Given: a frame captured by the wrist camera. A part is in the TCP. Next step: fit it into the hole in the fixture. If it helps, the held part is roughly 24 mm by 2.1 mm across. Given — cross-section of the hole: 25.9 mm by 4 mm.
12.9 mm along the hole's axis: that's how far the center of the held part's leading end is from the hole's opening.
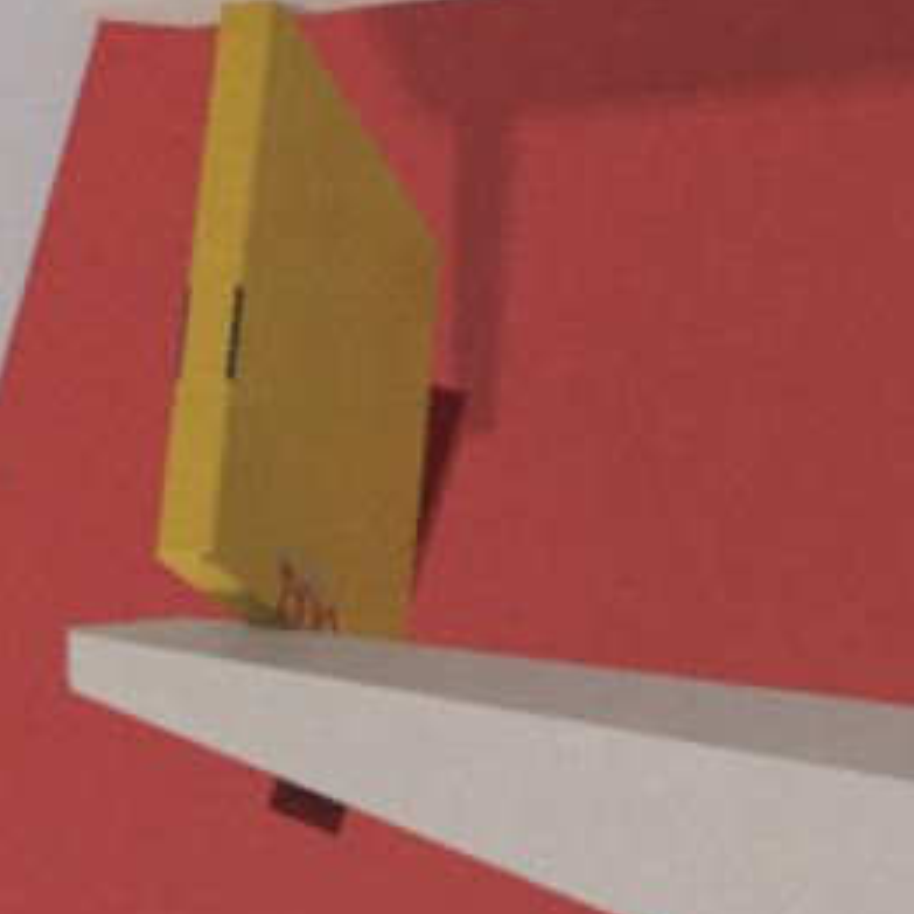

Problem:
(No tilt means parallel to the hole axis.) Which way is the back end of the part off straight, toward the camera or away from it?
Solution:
Toward the camera, by 6°.
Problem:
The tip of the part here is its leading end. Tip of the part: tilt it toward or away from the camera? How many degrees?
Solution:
Toward, 6°
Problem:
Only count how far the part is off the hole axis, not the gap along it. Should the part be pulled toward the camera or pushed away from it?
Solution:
pushed
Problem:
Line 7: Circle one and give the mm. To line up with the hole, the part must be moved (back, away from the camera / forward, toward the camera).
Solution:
Back, away from the camera, 6.2 mm
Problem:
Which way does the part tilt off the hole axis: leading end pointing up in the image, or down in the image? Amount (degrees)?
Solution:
14° down
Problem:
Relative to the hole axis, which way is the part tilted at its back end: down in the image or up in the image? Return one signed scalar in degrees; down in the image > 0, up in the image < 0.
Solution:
-14
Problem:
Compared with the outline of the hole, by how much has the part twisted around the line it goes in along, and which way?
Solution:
Anticlockwise, 15°.
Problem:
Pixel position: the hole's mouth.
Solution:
(368, 607)
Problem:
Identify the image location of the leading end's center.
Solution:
(399, 472)
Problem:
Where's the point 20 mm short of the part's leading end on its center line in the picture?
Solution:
(294, 355)
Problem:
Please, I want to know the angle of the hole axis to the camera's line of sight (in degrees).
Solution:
18
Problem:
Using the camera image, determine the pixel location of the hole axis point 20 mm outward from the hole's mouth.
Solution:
(233, 620)
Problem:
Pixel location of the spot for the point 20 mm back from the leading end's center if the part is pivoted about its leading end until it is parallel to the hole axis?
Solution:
(251, 467)
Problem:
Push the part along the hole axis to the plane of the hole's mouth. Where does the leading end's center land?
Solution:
(477, 475)
